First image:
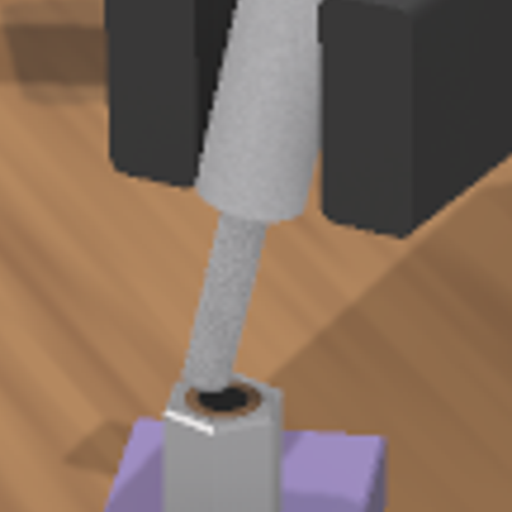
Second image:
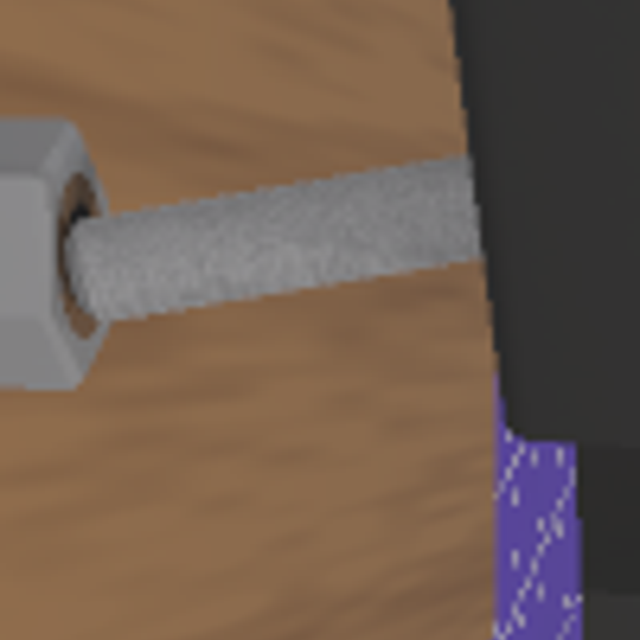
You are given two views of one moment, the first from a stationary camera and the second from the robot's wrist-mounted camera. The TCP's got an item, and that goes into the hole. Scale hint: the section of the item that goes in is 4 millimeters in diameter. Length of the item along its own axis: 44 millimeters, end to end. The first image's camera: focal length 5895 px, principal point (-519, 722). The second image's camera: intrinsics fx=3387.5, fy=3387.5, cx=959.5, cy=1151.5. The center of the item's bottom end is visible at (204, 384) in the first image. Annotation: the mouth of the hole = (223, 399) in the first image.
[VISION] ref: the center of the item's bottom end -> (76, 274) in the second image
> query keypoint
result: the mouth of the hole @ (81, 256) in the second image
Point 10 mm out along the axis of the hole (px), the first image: (223, 292)
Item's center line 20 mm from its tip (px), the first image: (255, 172)
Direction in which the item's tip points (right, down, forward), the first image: [-0.14, 0.83, 0.54]
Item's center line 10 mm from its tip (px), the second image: (324, 232)
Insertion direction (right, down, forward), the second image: [-1.00, -0.04, 0.03]
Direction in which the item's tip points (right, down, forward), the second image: [-0.99, 0.17, 0.00]
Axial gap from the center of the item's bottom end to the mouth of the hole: 0 mm
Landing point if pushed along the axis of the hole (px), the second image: (65, 273)
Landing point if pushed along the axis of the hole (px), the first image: (204, 388)

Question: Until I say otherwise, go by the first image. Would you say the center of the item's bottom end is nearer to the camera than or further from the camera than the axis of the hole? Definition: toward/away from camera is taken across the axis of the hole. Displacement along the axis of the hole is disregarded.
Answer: Further

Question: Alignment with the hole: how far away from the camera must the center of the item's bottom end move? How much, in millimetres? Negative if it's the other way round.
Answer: -2

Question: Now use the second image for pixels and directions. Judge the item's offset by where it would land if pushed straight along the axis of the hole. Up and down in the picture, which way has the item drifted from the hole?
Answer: Down
